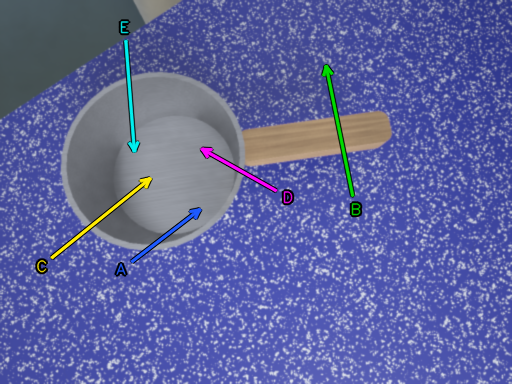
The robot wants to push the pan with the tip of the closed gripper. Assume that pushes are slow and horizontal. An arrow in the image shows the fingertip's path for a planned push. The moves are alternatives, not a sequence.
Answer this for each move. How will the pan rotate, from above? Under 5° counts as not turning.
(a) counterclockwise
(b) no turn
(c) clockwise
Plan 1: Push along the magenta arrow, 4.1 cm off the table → a
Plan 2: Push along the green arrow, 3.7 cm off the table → a
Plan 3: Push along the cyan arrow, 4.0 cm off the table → a
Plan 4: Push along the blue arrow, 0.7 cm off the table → a
